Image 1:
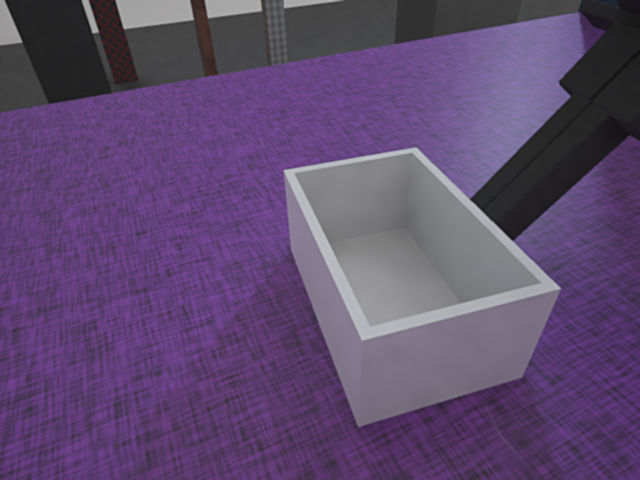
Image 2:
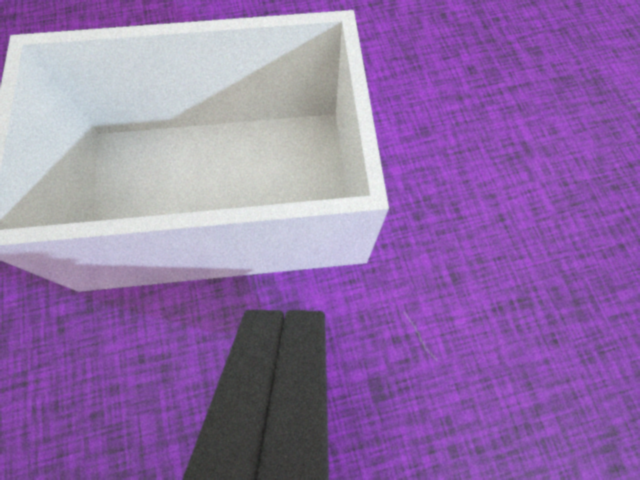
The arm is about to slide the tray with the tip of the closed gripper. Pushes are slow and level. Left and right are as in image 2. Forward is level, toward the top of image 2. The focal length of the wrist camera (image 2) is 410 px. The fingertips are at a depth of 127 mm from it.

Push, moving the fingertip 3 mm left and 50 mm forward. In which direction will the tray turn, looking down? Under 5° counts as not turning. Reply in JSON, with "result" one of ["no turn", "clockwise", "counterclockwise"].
{"result": "counterclockwise"}

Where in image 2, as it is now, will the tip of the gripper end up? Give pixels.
[282, 190]

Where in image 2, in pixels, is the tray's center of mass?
[210, 167]

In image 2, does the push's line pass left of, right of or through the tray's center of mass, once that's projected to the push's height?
Right of it

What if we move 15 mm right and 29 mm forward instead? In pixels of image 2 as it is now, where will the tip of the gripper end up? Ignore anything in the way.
[331, 247]

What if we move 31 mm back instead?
[282, 445]
